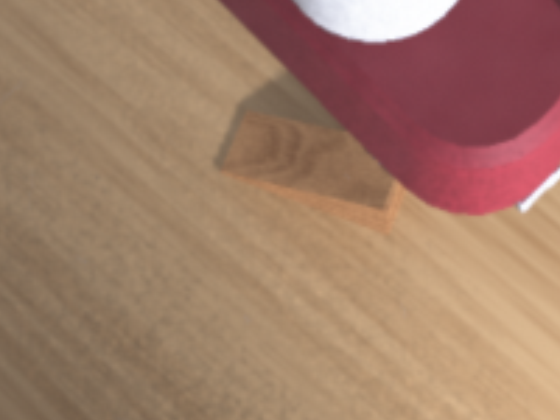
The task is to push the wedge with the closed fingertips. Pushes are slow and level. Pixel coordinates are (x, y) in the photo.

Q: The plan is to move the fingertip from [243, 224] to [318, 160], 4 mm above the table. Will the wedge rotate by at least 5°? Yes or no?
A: Yes
